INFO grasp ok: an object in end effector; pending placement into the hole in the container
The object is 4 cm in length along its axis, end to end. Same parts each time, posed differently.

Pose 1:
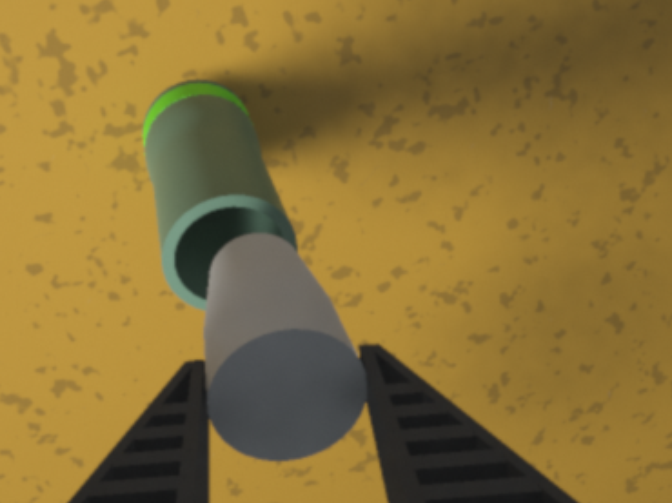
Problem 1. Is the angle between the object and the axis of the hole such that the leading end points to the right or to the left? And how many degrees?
1.7° right
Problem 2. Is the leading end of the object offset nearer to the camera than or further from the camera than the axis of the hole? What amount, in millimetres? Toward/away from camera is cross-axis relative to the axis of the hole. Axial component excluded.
1.0 mm nearer
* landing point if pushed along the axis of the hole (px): (247, 247)
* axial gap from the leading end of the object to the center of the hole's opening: 11.4 mm

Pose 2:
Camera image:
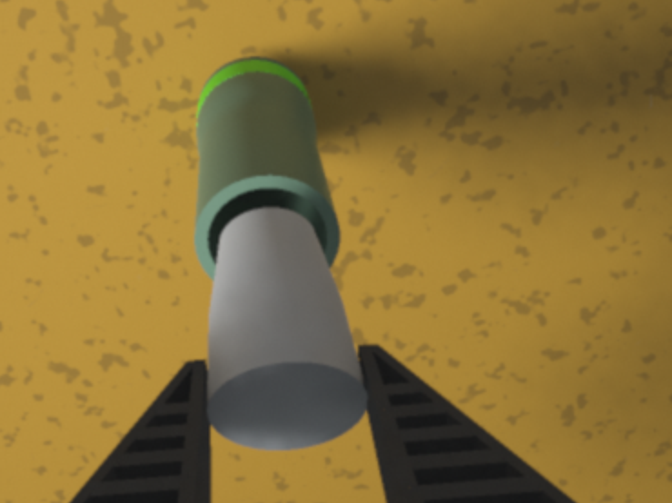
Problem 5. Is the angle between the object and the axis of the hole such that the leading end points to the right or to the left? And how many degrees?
0.7° left
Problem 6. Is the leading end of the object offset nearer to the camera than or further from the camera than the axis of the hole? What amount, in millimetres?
2.5 mm nearer
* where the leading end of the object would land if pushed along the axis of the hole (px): (266, 231)
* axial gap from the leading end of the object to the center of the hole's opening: 4.5 mm

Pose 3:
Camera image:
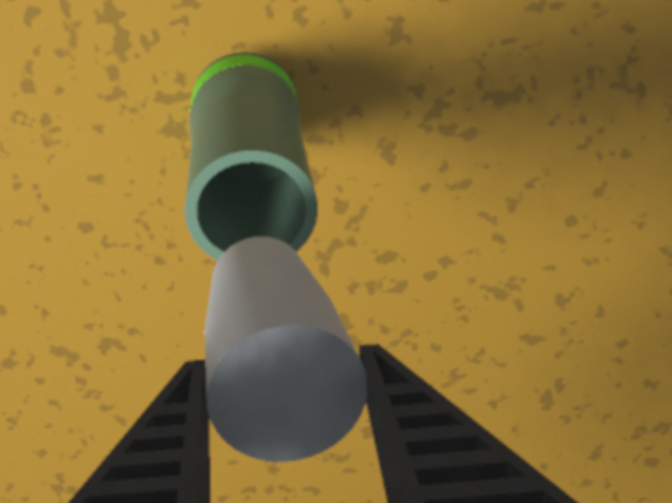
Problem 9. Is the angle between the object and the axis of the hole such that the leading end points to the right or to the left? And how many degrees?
5.1° left
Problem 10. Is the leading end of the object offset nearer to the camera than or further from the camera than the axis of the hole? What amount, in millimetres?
6.9 mm further
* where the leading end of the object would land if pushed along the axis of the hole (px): (255, 234)
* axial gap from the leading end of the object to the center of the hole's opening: 19.4 mm

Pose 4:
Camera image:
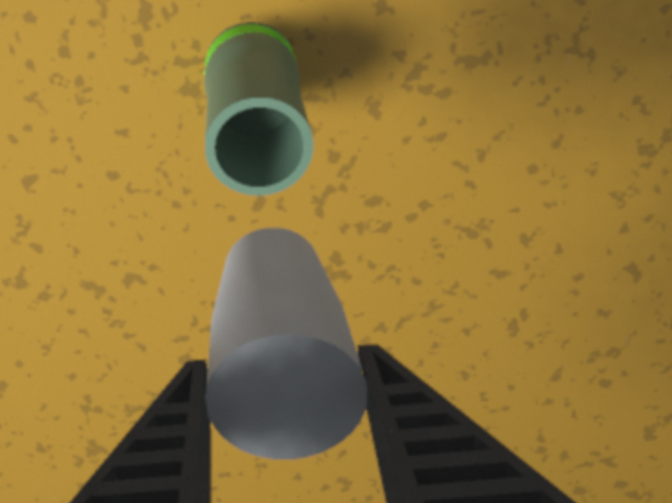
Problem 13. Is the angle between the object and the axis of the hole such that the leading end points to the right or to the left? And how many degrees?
0.0°
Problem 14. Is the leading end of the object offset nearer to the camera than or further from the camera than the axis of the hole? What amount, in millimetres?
0.0 mm
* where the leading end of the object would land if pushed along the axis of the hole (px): (259, 148)
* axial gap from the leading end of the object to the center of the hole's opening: 63.5 mm

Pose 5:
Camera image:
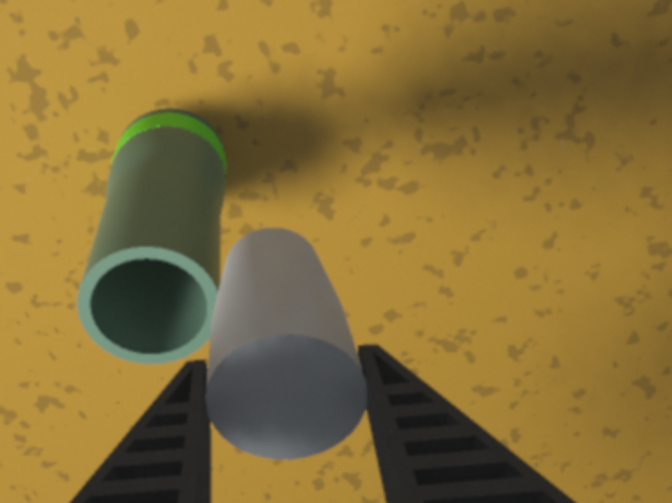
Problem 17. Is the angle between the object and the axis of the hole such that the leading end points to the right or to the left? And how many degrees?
0.0°
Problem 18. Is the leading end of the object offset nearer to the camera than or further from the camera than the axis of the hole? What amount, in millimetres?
12.4 mm nearer
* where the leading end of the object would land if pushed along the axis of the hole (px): (272, 267)
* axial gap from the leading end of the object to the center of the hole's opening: 0.2 mm

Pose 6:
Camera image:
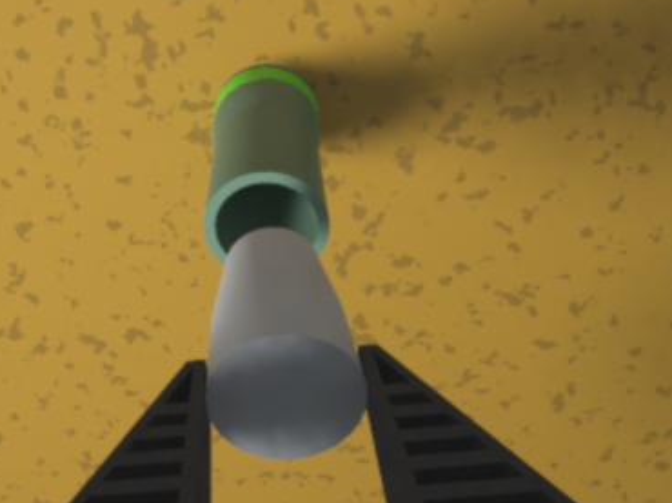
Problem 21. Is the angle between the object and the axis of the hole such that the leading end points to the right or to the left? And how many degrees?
3.1° left
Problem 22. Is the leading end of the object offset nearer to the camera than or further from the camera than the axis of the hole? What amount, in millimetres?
6.4 mm nearer
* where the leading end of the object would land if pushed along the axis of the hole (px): (271, 207)
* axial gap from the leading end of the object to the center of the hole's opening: 26.8 mm
